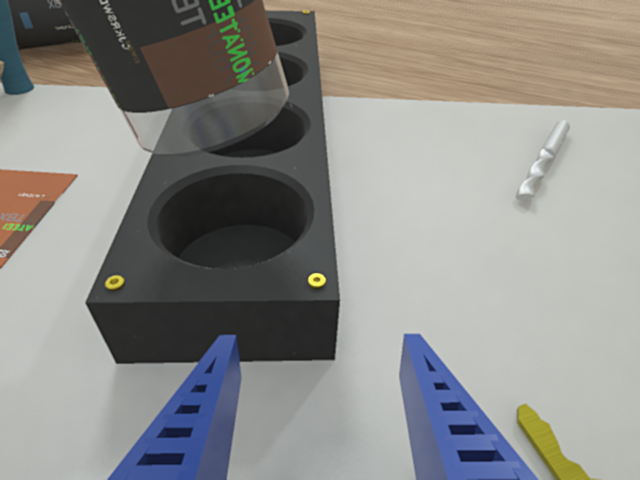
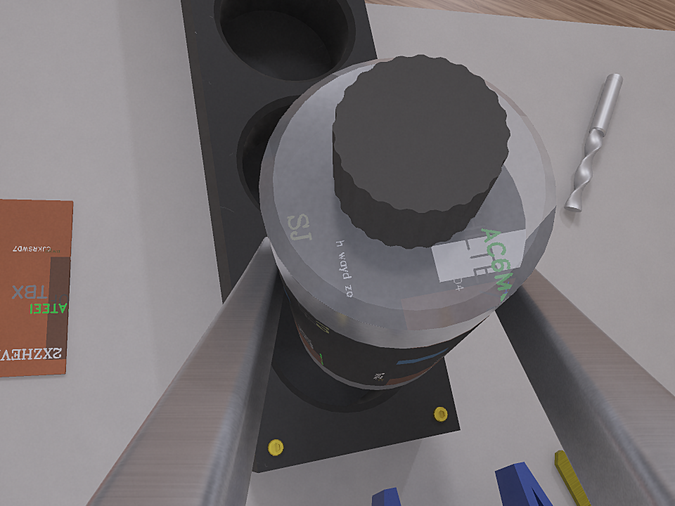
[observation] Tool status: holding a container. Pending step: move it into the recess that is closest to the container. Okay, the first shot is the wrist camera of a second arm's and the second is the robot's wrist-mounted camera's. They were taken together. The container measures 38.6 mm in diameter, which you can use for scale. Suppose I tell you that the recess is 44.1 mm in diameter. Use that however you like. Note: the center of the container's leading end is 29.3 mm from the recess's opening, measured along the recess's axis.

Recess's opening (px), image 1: [232, 209]
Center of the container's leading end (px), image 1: [216, 119]
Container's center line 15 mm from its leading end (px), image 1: [191, 59]
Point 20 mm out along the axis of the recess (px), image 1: [224, 150]
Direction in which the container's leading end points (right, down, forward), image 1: [0.24, 0.75, 0.62]
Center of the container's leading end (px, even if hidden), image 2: [374, 311]
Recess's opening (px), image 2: [344, 327]
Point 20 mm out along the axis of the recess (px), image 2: [365, 314]
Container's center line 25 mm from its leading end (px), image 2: [380, 285]
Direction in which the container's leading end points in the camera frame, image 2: [0.00, 0.31, 0.95]
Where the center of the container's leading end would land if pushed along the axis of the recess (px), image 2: [342, 331]
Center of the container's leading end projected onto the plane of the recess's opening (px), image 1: [229, 211]
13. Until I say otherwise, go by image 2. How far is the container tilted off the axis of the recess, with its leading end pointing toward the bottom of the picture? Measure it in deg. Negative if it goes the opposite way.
1
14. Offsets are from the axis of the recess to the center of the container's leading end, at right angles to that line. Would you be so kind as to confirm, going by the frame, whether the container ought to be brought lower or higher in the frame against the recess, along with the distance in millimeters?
Higher, 1.0 mm
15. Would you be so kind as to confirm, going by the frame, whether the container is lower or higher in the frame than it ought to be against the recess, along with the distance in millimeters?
Lower, 1.0 mm
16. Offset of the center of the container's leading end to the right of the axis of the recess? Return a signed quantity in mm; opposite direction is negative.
-0.7
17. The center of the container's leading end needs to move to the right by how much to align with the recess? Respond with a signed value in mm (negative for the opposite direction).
0.7
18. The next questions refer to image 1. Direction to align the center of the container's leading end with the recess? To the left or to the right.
Right
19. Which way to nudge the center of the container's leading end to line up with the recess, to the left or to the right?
Right
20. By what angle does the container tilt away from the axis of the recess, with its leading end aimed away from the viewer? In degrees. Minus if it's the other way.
-7
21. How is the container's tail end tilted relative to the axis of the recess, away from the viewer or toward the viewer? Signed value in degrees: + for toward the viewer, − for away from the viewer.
-7
